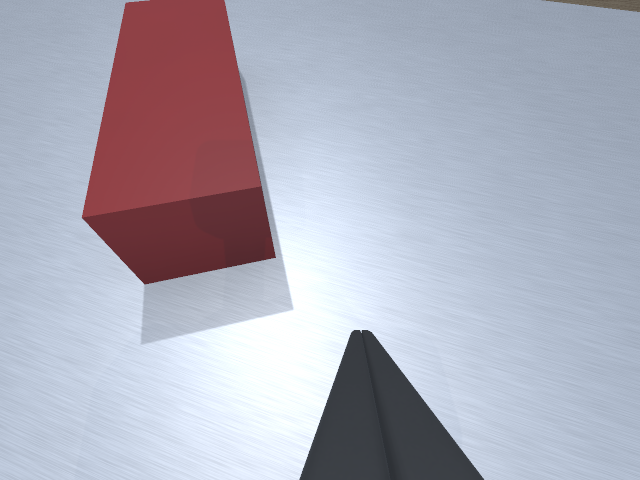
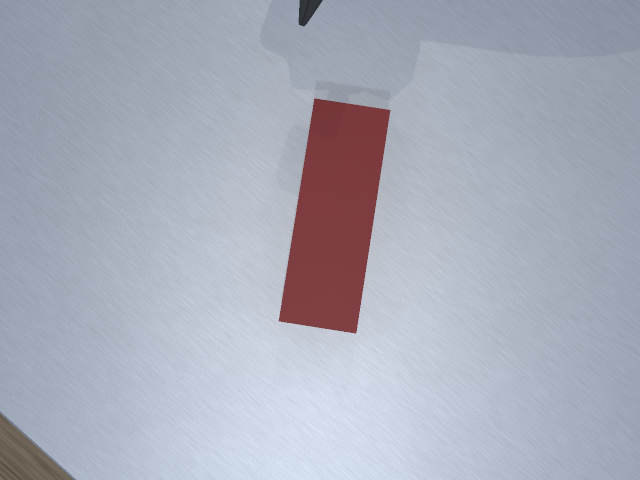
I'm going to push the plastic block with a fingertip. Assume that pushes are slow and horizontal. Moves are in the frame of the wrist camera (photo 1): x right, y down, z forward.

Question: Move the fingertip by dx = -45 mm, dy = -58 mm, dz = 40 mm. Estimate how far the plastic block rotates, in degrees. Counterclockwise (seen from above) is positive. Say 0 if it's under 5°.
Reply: 0

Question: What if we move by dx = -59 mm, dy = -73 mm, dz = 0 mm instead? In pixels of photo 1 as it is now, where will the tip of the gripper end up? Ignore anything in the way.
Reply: (130, 54)
